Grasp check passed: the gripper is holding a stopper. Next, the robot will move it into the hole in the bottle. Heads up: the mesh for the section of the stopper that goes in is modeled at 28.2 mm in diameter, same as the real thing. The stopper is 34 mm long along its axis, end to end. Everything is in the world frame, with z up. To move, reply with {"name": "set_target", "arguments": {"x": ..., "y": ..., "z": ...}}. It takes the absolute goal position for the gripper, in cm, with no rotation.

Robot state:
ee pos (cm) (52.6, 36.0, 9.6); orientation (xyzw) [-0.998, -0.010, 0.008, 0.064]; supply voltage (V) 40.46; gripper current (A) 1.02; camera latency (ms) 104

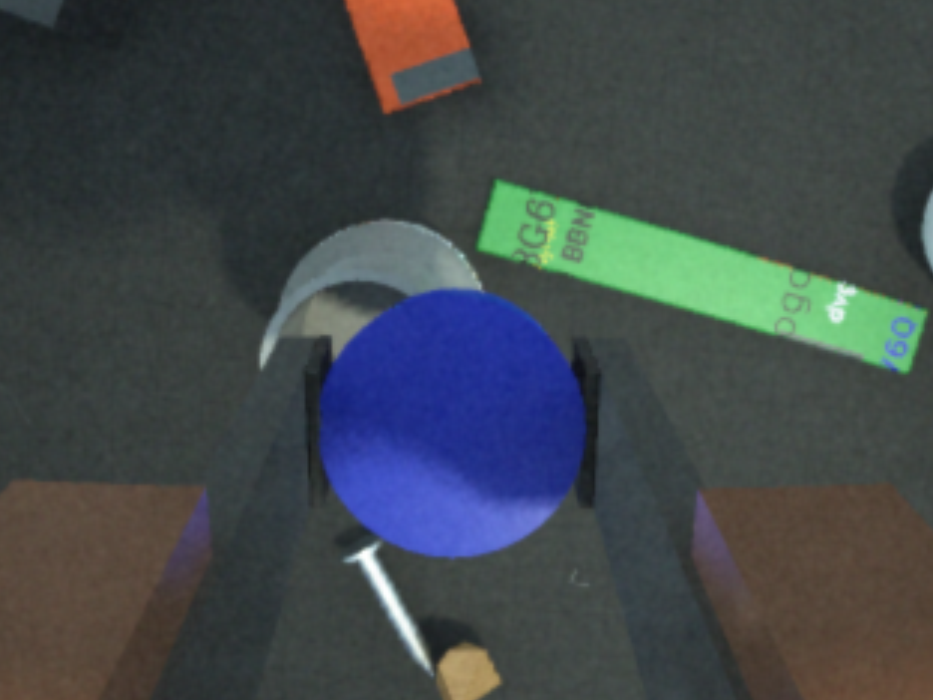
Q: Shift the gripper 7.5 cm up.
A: {"name": "set_target", "arguments": {"x": 52.6, "y": 36.0, "z": 17.1}}
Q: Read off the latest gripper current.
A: 1.02 A
